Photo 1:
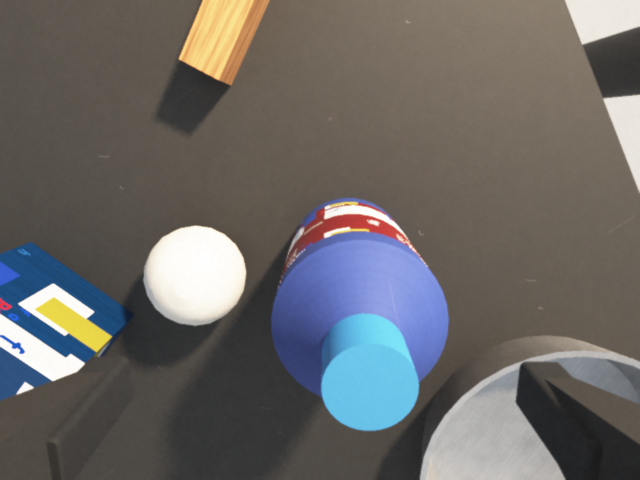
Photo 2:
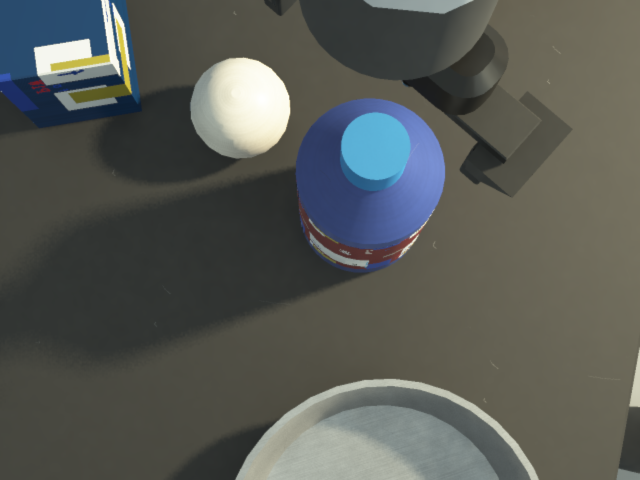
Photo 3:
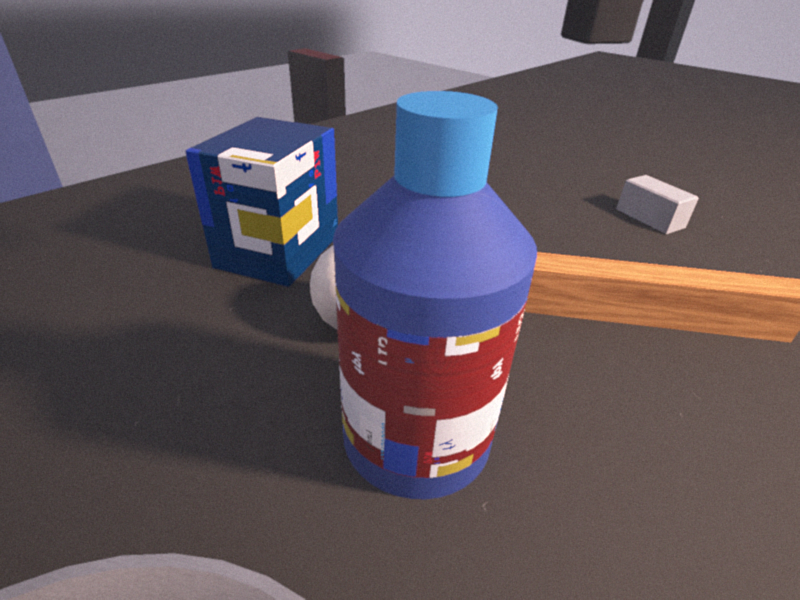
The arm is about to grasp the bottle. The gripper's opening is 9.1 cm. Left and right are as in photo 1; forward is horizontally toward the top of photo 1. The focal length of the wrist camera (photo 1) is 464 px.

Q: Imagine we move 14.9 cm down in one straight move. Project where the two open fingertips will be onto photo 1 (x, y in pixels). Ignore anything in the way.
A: (241, 235) and (408, 236)

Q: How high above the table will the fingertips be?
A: 1.5 cm

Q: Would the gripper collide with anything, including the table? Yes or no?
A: Yes

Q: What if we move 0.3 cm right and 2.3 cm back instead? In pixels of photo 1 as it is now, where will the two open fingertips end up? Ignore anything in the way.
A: (151, 461) and (518, 466)

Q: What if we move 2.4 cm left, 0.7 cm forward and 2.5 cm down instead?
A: (80, 309) and (398, 312)
